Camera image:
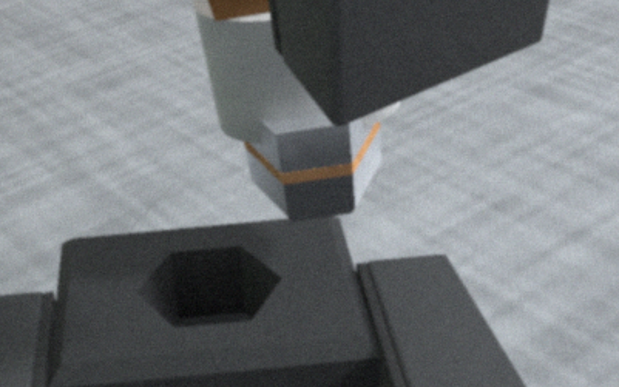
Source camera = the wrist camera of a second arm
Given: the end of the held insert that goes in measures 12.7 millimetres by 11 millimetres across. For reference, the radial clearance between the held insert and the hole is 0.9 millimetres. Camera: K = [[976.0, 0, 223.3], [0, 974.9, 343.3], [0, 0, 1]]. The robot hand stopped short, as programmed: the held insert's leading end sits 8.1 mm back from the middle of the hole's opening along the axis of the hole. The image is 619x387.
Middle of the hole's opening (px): (209, 284)
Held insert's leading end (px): (317, 181)
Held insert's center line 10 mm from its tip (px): (308, 103)
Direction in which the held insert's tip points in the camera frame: [0.16, 0.57, 0.81]
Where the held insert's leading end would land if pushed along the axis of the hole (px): (317, 249)
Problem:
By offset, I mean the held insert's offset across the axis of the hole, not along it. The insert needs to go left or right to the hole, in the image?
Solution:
Left
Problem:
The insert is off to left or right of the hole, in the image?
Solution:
Right
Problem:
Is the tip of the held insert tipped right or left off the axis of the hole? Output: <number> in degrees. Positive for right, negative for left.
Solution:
6
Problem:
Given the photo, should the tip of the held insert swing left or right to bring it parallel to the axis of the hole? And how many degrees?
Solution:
6° left
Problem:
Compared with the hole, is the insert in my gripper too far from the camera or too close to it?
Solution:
It's too far from the camera.
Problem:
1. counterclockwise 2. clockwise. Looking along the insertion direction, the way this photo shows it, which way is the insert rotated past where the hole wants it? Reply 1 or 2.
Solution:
2
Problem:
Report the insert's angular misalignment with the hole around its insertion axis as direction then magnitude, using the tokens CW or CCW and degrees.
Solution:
CW 3
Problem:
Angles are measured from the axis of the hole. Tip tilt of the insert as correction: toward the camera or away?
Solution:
As correction, the tip should be tilted 15° toward the camera.
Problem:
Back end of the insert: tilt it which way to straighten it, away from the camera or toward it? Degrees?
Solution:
Away from the camera, 15°
